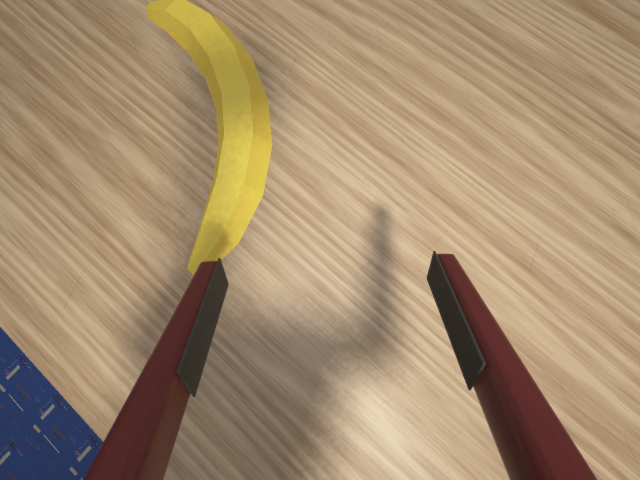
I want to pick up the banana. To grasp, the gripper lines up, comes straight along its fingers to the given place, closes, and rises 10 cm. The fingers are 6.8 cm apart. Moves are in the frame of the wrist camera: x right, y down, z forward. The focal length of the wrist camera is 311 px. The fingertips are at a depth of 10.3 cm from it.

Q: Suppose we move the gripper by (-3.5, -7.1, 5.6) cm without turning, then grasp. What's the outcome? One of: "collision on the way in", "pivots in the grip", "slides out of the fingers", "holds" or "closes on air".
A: holds

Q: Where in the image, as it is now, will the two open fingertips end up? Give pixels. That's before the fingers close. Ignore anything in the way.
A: (189, 121) and (321, 116)

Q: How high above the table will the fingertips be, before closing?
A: 1.5 cm

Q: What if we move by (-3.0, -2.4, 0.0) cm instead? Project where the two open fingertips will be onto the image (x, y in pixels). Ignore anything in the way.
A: (134, 199) and (337, 191)

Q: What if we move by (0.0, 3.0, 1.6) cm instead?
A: (237, 343) and (414, 339)

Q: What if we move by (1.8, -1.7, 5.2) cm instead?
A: (292, 227) and (429, 223)

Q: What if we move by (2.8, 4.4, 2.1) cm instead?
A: (310, 375) and (480, 371)

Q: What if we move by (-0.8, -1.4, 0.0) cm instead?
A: (200, 230) and (405, 224)

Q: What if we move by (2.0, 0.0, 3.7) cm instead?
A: (294, 263) and (445, 258)

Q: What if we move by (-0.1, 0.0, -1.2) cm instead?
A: (210, 275) and (442, 268)
